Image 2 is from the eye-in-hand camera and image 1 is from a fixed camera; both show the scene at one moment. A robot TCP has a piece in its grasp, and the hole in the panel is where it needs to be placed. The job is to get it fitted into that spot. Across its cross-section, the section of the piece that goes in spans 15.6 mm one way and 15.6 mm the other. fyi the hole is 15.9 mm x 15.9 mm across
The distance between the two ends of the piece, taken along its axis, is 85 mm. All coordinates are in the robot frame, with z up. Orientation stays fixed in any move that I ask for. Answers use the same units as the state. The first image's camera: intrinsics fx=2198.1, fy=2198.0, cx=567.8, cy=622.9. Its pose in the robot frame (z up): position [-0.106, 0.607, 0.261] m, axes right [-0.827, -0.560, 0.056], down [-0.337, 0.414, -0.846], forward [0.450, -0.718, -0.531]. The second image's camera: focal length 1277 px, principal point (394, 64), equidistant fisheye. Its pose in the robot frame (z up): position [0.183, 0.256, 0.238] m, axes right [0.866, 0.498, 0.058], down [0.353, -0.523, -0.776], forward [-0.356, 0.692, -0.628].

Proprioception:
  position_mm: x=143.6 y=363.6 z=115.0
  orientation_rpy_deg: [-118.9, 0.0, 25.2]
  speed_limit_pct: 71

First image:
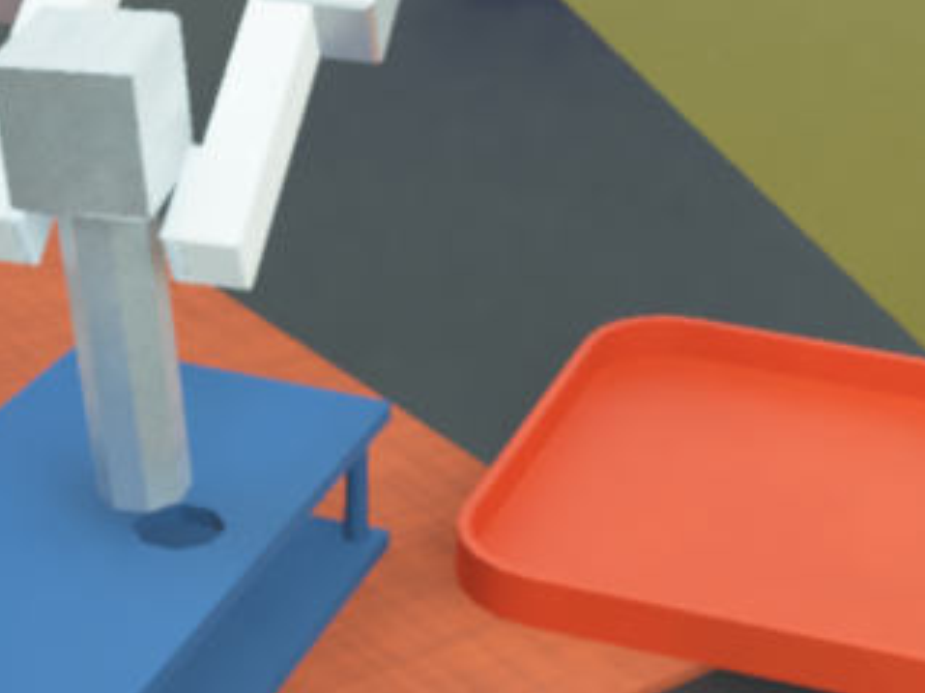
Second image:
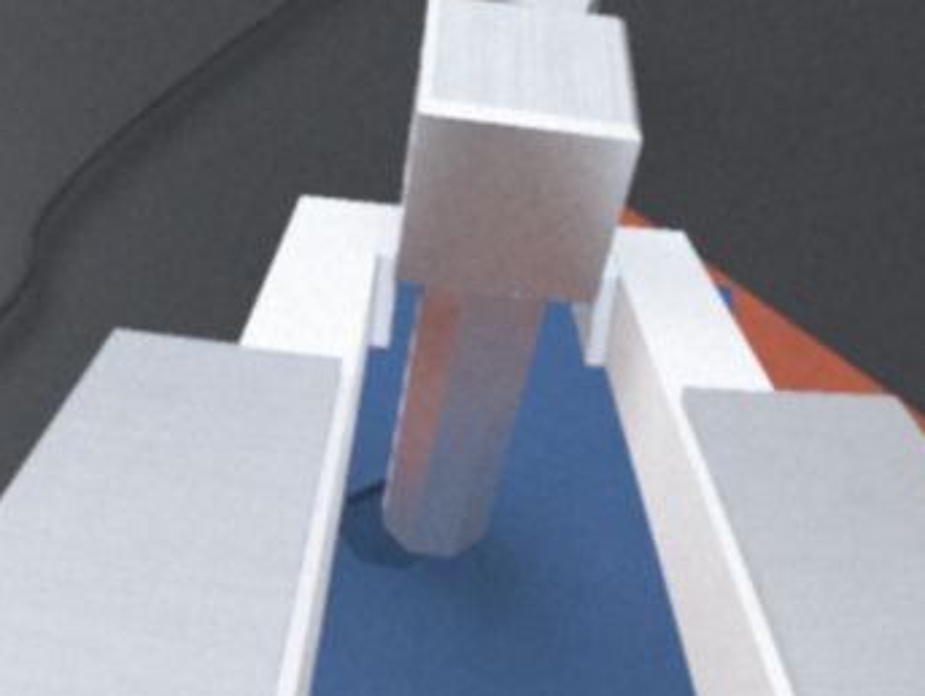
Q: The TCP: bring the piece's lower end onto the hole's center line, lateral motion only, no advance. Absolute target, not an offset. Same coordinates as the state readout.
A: x=137.2 y=362.0 z=115.0
